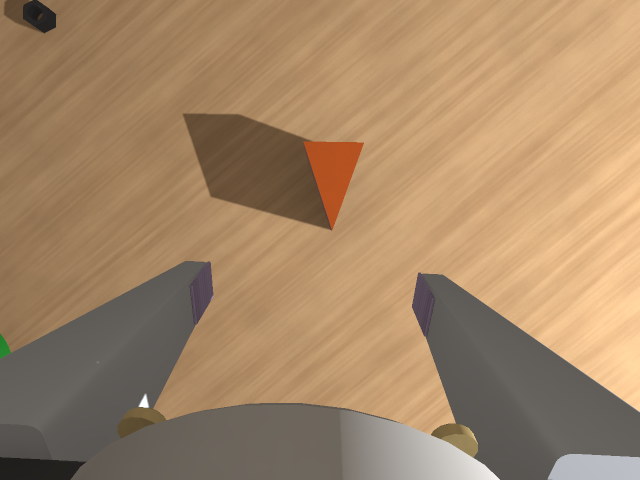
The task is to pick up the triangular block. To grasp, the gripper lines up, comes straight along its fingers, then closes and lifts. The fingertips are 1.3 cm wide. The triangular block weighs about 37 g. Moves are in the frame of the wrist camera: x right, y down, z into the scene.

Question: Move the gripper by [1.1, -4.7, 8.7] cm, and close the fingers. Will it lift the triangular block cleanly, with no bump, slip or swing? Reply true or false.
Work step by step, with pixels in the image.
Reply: Open fingertips: [278, 183] and [391, 189]
Their height above the table: 4.2 cm
Way in: clear.
The fingers overlap it by 0.2 cm from their tips.
They meet a corner or a slope.
That's too steep for friction to hold.
Answer: false
